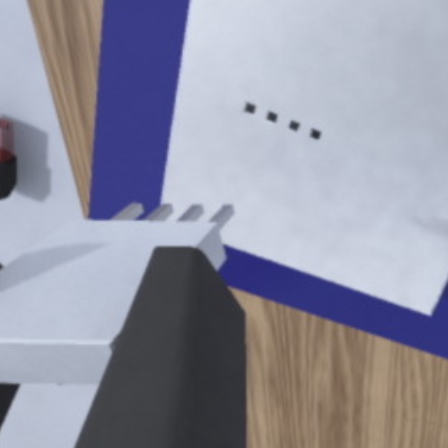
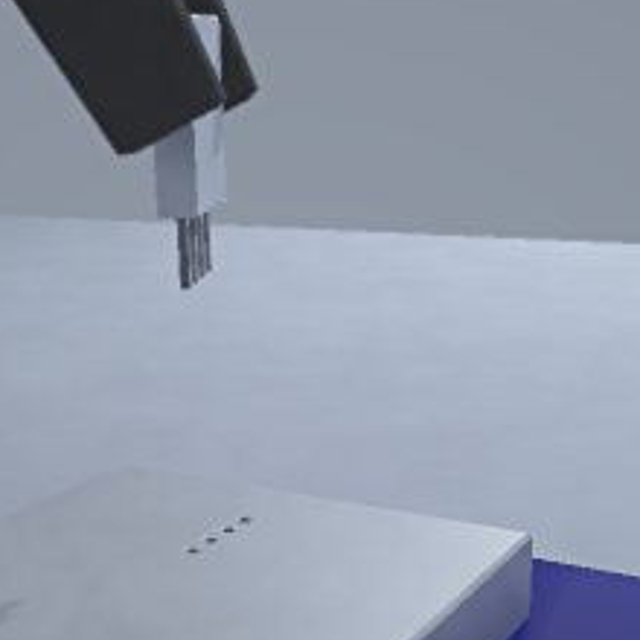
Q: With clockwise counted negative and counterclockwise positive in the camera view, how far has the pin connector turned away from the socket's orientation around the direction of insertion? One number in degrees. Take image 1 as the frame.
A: +22.2°

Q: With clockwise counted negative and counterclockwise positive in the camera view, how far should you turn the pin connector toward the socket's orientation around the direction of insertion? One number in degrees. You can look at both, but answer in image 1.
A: -22.2°

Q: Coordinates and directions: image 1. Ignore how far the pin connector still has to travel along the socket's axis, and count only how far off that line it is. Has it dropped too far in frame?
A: Yes

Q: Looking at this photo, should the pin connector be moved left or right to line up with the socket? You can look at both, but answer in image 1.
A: It should be moved right.

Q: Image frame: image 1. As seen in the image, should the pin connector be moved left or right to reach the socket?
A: Right
